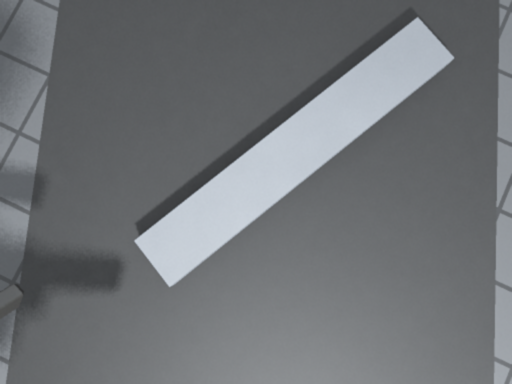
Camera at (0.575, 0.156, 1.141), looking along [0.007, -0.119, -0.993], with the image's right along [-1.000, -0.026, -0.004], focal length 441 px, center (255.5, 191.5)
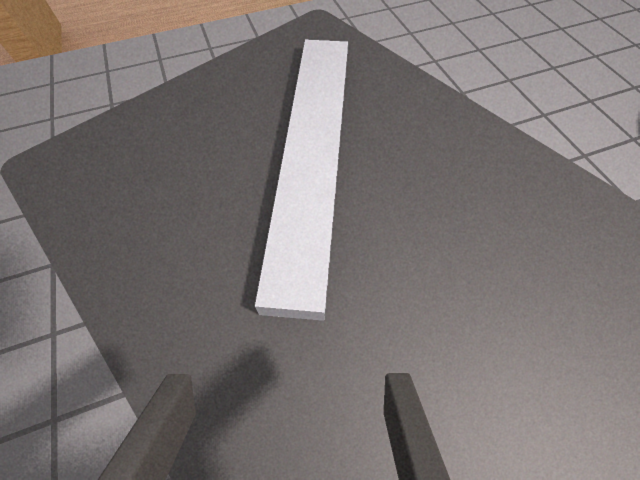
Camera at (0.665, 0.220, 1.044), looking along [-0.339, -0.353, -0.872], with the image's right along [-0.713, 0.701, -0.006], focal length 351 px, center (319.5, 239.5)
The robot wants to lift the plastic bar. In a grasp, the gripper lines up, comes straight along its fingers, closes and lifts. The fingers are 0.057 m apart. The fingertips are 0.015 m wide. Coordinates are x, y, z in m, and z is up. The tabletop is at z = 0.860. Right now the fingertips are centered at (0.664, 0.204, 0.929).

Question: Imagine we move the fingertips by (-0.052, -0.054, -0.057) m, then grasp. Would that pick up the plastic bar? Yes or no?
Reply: Yes
